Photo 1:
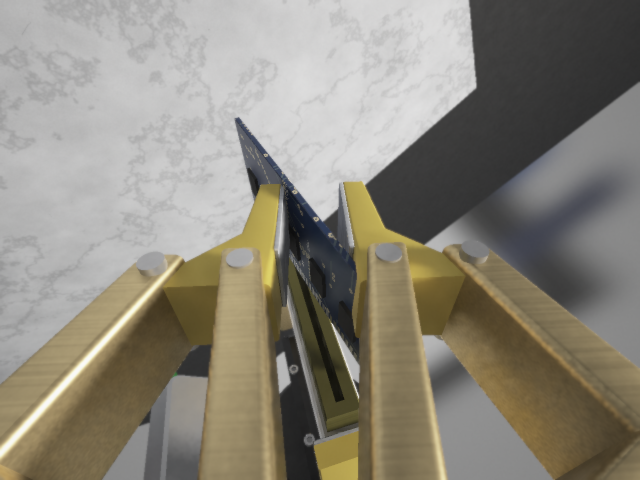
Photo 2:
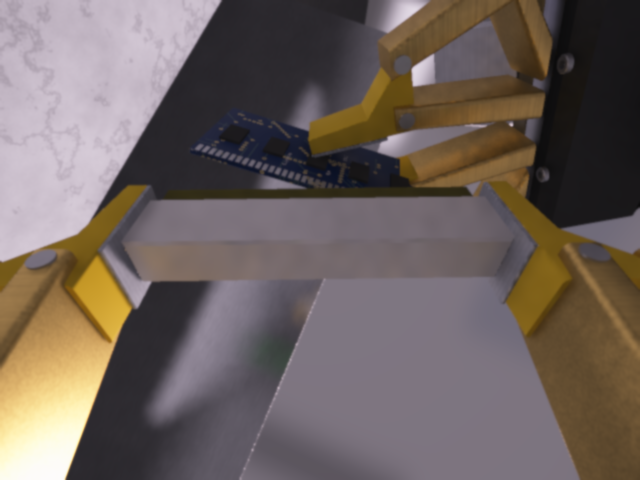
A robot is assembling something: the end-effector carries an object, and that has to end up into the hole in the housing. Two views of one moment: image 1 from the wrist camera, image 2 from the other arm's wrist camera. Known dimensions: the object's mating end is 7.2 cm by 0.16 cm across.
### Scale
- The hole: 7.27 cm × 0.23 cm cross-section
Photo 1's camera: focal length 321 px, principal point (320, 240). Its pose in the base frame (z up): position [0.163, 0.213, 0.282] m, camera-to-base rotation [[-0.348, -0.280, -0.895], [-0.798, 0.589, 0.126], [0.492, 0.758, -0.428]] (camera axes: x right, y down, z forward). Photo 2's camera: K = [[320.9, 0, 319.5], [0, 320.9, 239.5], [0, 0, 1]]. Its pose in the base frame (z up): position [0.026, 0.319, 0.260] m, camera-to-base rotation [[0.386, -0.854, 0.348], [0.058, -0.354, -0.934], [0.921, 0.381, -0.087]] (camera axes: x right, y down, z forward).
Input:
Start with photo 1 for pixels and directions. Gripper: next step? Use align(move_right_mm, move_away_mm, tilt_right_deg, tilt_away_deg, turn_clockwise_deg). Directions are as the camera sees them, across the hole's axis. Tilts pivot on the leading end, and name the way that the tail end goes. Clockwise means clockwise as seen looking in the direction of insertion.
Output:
align(0.8, -2.6, -1, 10, 14)

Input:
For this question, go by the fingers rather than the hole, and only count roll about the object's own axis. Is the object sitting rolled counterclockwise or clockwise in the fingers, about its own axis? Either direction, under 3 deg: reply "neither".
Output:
Counterclockwise
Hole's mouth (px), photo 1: (305, 291)
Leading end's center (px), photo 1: (300, 270)
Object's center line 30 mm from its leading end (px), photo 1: (292, 201)
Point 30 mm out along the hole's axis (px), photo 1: (296, 217)
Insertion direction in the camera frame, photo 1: [0.06, 0.76, 0.65]
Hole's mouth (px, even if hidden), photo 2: (318, 201)
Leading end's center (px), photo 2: (308, 186)
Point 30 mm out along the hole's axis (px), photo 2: (317, 153)
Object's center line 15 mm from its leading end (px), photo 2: (317, 163)
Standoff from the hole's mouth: 0.0073 m
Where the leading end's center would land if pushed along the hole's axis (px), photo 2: (308, 200)
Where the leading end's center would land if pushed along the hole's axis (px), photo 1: (302, 285)

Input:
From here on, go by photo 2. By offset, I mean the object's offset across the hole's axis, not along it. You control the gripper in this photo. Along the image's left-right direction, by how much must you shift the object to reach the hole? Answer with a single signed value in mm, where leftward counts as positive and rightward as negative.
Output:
-2.7 mm

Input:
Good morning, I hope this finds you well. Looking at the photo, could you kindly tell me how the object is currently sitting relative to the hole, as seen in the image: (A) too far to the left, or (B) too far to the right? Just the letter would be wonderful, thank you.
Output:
A
